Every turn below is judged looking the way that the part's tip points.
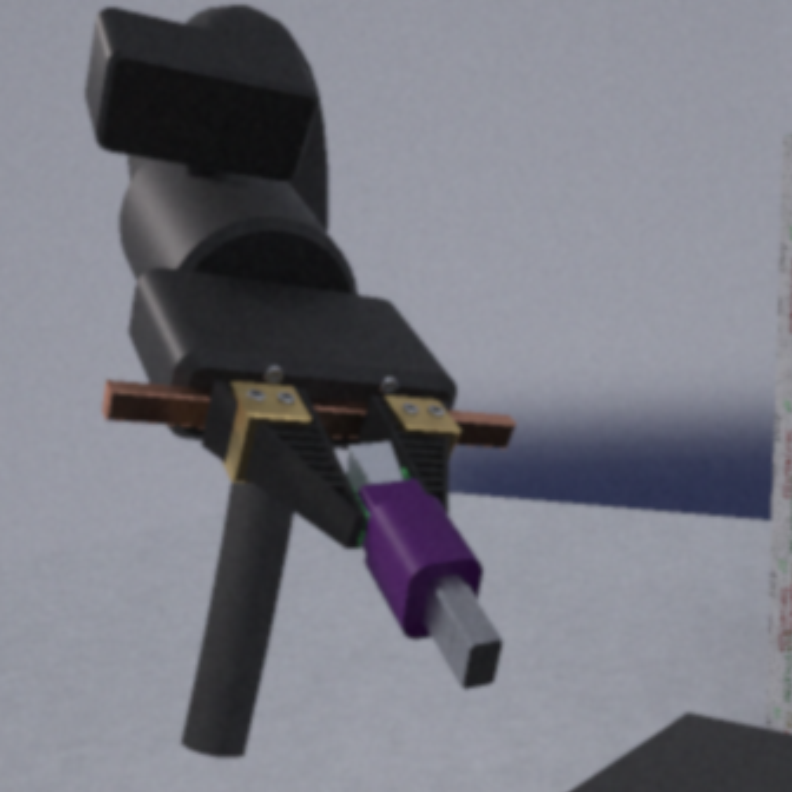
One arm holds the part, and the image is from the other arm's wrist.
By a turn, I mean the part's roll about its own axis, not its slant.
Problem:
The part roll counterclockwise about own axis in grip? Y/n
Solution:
no
